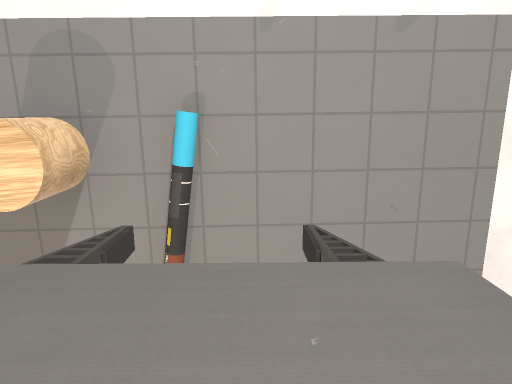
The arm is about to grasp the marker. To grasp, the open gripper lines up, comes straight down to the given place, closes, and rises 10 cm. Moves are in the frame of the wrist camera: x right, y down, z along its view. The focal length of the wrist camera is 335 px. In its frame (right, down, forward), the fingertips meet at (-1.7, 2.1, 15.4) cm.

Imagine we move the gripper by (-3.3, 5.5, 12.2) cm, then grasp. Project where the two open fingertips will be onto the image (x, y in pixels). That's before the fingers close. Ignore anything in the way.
(148, 285) and (242, 284)

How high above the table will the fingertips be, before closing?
1.2 cm

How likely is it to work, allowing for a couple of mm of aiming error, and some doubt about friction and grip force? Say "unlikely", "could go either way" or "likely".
could go either way

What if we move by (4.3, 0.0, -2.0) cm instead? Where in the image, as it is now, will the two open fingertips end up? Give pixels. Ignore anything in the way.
(224, 244) and (416, 243)

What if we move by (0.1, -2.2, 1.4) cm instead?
(145, 190) and (299, 190)

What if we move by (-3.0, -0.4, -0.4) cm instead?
(63, 228) and (236, 228)

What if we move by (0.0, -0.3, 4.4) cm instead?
(161, 222) and (291, 221)

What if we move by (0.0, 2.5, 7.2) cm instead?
(173, 259) and (287, 258)

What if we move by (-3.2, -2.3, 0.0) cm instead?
(65, 186) and (234, 186)

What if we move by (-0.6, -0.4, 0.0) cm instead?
(120, 229) and (288, 228)
